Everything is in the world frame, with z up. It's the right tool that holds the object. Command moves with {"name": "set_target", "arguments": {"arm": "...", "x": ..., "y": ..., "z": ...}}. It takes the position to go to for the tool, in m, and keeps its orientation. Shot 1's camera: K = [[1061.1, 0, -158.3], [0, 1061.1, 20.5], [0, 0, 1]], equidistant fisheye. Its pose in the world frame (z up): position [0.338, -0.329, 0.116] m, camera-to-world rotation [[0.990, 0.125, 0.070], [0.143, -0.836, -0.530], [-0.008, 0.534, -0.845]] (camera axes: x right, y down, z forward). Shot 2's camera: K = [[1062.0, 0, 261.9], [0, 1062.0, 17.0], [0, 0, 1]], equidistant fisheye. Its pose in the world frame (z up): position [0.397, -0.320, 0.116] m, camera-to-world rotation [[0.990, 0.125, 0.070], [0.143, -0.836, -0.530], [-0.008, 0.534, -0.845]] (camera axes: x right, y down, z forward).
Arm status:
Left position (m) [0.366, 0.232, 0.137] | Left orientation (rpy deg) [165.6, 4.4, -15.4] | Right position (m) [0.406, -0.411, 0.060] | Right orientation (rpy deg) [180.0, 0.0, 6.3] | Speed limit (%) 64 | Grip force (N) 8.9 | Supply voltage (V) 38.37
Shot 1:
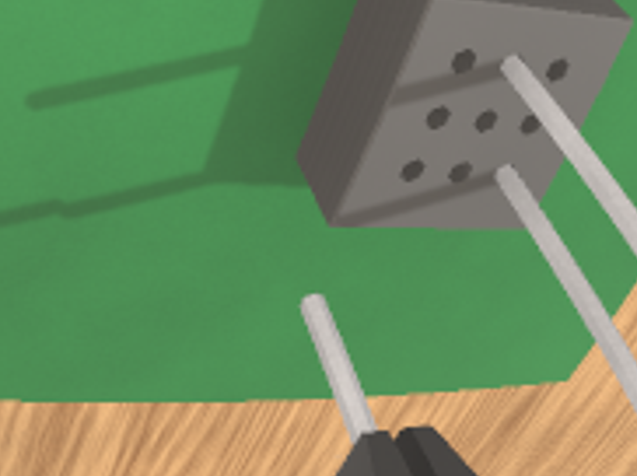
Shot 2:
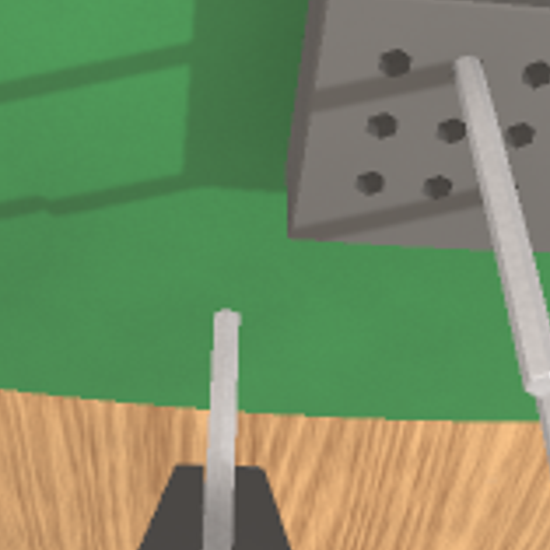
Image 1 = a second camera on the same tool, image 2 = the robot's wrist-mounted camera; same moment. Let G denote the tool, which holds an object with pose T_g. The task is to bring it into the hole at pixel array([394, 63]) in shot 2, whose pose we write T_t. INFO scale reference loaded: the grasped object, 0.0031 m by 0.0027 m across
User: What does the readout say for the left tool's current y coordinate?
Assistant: 0.232
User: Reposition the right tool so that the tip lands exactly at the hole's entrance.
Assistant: {"name": "set_target", "arguments": {"arm": "right", "x": 0.420, "y": -0.383, "z": 0.048}}
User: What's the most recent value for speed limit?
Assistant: 64%
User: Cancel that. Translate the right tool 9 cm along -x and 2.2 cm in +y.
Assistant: {"name": "set_target", "arguments": {"arm": "right", "x": 0.316, "y": -0.389, "z": 0.060}}
